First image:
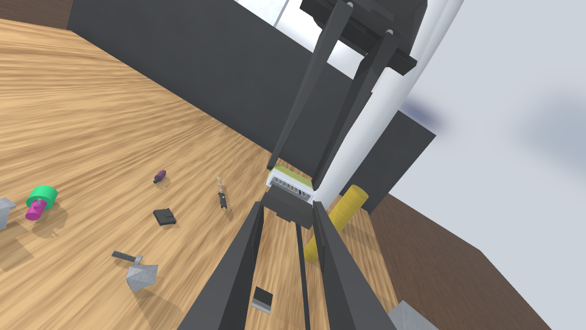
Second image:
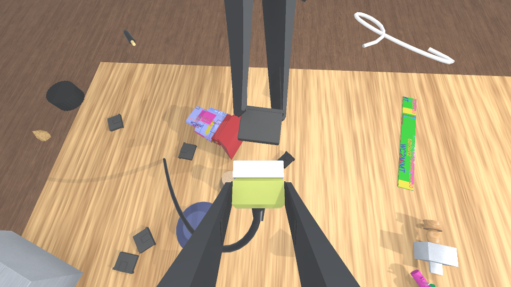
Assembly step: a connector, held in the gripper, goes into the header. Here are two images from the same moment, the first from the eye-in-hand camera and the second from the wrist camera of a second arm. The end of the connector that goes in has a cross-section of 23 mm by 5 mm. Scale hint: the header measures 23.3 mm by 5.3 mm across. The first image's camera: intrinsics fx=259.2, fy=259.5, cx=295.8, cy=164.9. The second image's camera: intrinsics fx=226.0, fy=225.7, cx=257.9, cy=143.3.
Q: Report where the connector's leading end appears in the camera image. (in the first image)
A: (290, 198)
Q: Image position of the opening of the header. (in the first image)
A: (290, 190)
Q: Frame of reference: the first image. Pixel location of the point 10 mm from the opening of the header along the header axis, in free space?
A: (290, 197)
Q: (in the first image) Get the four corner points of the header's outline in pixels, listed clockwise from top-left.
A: (273, 176), (311, 195), (306, 203), (269, 184)
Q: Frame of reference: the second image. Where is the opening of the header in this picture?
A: (258, 162)
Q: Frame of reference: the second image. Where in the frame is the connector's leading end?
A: (258, 141)
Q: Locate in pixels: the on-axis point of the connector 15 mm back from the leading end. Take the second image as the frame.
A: (261, 116)
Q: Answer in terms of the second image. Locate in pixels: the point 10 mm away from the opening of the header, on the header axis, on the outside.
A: (258, 144)
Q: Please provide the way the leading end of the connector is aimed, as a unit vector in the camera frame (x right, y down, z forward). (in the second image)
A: [-0.12, 0.97, -0.23]
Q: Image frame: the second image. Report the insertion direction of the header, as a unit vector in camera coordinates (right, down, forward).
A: [0.00, 0.95, -0.30]
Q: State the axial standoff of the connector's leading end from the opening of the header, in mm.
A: 11 mm
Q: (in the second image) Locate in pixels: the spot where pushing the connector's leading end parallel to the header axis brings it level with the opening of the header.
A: (258, 162)
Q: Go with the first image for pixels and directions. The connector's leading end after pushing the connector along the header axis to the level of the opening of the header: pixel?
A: (290, 190)
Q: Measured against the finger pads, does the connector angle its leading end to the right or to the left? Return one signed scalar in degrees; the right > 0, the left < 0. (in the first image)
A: +4
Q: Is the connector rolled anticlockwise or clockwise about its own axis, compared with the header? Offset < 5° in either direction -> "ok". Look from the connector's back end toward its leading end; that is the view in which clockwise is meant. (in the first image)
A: ok
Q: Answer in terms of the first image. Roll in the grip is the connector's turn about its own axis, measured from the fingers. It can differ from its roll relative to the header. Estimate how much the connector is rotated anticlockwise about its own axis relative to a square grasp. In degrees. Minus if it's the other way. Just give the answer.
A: -28
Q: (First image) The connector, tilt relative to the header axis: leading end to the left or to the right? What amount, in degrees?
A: Right, 4°
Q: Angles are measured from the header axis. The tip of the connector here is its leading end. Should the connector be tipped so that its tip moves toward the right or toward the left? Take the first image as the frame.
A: Its tip should move toward the left.
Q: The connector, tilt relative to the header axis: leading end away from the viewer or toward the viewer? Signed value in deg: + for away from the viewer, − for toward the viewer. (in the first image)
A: +7
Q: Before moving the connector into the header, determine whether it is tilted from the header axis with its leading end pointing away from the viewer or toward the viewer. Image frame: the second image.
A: Away
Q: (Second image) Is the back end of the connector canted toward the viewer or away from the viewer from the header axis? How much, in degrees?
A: Toward, 4°
